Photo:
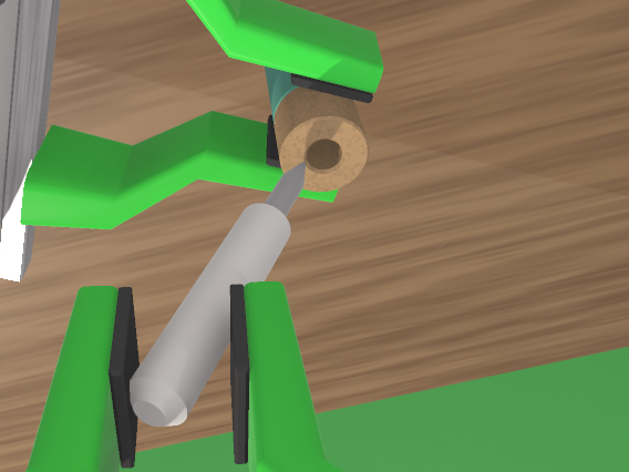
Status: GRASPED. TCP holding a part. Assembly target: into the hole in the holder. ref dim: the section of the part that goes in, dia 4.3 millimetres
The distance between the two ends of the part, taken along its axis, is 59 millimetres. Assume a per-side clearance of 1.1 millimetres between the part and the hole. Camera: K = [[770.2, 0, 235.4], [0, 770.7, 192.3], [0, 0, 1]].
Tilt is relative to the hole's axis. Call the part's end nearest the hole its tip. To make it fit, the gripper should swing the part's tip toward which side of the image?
Left
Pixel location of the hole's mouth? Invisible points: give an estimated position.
[324, 156]
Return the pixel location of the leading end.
[304, 163]
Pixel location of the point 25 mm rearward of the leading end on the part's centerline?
[252, 246]
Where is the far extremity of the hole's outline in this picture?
[328, 170]
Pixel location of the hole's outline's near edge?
[321, 141]
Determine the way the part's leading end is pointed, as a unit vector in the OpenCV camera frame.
[0.39, -0.55, 0.74]
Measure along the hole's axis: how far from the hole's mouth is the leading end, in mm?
1 mm
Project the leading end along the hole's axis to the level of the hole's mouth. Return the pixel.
[303, 161]
